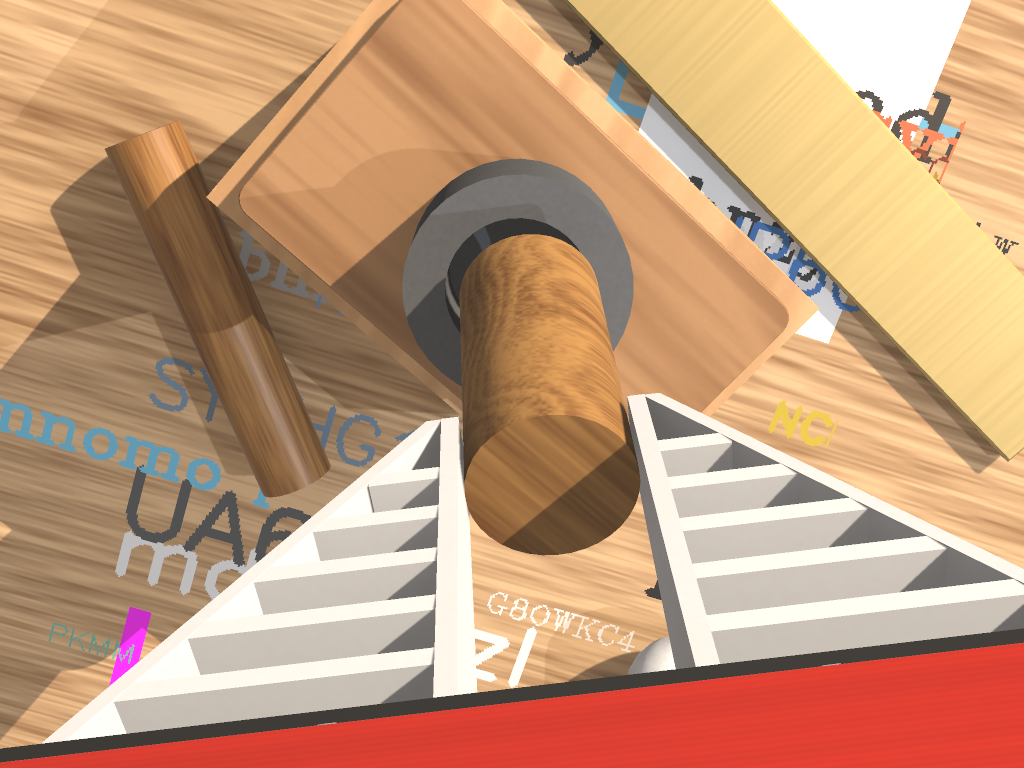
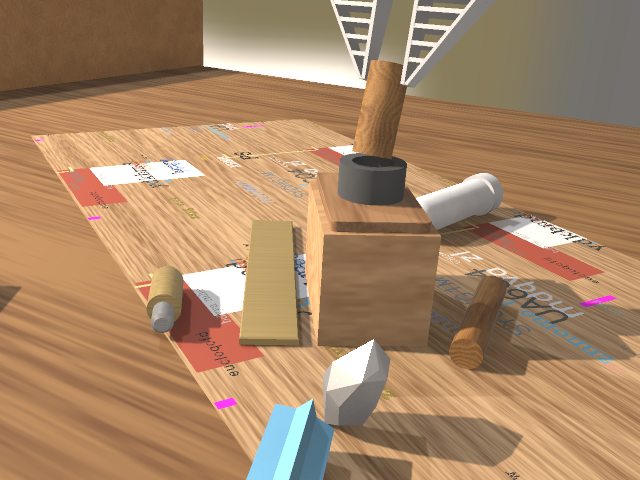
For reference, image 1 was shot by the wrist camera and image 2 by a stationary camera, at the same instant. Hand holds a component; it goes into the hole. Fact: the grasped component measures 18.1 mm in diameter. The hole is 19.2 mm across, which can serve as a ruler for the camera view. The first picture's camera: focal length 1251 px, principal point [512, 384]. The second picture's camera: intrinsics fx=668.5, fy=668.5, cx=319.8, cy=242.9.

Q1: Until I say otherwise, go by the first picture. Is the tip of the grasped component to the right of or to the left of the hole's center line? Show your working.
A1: Tip at [529, 297], hole at [518, 290]
Gap along the axis ≈ 2.5 mm
Pushed straight in, it lands at [528, 292]
Its miss has a component of 10.7 px to the right
Scale that way ≈ 7.61 px/mm
Offset = 10.7 / 7.61 = 1.4 mm
=> Right
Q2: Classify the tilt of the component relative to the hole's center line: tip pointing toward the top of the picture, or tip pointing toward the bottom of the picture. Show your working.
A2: Tip at [529, 297]
30 mm back along its center line: [545, 429]
If it were straight, that would be at [535, 363]
The difference has a component of 69.0 px toward the bottom of the picture
At about 8.8 px/mm, that's 69.0 / 8.8 = 7.8 mm
Its rear end leans asin(7.8 / 30) = 15° that way, so its tip points toward the top of the picture
=> Up
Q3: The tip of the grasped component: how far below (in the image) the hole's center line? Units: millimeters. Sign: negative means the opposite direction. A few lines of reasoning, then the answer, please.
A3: Tip at [529, 297], hole at [518, 290]
Gap along the axis ≈ 2.5 mm
Pushed straight in, it lands at [528, 292]
Its miss has a component of 2.0 px toward the bottom of the picture
Scale that way ≈ 7.43 px/mm
Offset = 2.0 / 7.43 = 0.3 mm
=> 0.3
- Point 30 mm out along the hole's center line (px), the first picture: [521, 354]
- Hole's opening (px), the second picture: [373, 161]
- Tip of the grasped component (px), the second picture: [371, 155]
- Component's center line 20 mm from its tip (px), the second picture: [381, 110]
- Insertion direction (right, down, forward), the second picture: [-0.05, 0.93, 0.37]
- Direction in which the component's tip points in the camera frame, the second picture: [-0.20, 0.97, 0.15]
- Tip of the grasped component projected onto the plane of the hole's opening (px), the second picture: [371, 160]
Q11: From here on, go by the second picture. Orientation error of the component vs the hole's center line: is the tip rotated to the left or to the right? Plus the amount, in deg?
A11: 7° left
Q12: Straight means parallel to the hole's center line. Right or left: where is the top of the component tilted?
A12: right
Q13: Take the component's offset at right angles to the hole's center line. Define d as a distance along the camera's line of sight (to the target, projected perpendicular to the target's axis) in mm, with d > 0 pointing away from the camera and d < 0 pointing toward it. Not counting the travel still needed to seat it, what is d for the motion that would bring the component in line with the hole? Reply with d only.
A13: -1.1
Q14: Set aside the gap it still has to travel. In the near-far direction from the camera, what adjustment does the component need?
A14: Move it nearer the camera.
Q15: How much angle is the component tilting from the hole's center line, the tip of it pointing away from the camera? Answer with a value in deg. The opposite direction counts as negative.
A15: -14
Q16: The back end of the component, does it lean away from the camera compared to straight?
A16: Yes
